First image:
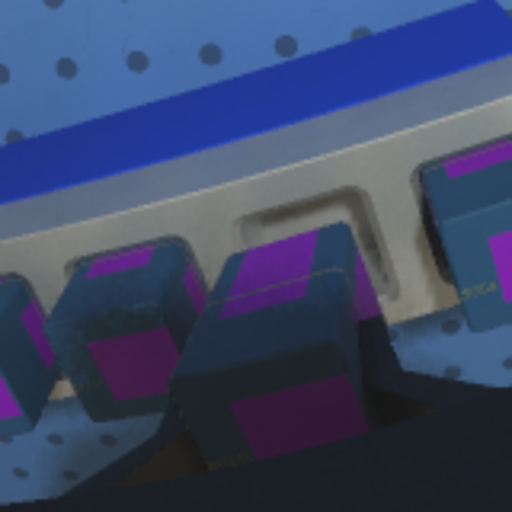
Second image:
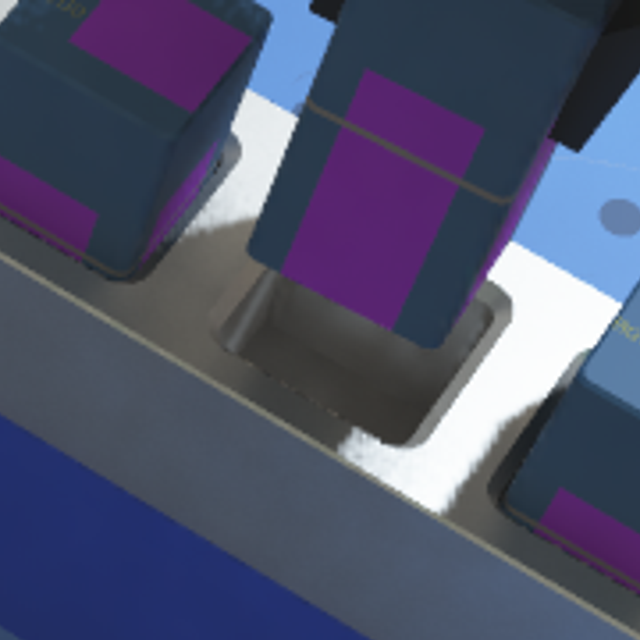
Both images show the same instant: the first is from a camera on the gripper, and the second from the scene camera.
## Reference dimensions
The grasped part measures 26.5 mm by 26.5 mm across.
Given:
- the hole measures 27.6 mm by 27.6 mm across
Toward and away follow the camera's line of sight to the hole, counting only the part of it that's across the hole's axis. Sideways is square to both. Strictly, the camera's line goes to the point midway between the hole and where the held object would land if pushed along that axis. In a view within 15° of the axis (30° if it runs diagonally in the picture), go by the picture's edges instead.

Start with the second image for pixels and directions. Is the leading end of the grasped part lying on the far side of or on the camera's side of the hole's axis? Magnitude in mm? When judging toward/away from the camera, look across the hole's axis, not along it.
0 mm

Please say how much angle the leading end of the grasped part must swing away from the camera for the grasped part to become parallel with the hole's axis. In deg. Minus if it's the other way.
7

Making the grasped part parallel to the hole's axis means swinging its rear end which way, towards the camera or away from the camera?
towards

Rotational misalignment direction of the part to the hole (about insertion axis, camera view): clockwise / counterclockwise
counterclockwise

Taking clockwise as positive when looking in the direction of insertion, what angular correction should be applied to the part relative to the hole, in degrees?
2°

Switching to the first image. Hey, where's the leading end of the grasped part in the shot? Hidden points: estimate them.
(307, 294)

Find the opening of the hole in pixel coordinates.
(316, 263)

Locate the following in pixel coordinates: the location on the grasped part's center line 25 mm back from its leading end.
(296, 351)

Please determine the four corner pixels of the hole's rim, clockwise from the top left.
(235, 226), (358, 191), (394, 296), (276, 328)

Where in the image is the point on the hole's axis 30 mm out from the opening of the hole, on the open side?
(316, 337)

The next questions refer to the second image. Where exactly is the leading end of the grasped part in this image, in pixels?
(379, 245)

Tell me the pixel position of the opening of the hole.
(361, 316)

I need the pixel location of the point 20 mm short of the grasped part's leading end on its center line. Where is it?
(433, 124)

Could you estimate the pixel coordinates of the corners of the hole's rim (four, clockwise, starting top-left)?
(319, 194), (505, 302), (406, 443), (215, 329)

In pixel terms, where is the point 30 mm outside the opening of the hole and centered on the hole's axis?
(435, 162)

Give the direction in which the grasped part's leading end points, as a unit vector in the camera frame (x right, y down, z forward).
[-0.14, 0.57, 0.81]

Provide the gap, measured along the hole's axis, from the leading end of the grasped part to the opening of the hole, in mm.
13

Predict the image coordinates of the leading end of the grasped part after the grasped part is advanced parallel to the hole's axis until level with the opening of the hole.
(349, 308)

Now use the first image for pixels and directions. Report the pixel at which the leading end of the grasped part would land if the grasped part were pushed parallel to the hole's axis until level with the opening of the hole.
(307, 265)

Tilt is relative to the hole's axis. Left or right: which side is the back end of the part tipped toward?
Left

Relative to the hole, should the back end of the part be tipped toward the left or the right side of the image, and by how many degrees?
Toward the right side, 4 degrees
